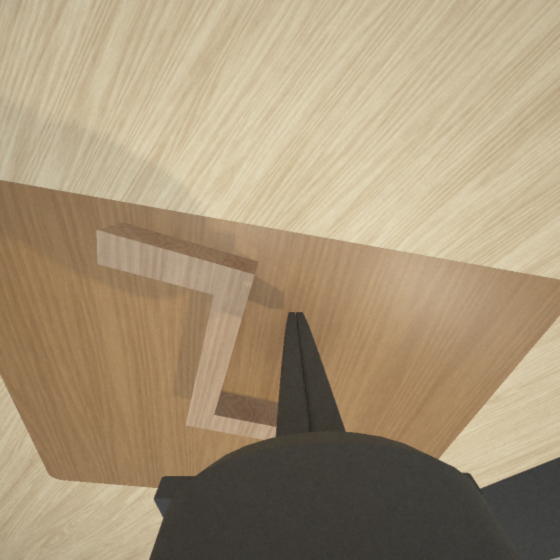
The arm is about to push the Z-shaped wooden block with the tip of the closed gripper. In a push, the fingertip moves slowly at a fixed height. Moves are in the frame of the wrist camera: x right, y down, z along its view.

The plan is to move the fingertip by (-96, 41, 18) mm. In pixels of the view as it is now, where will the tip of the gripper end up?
(171, 367)

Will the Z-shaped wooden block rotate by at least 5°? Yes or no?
Yes
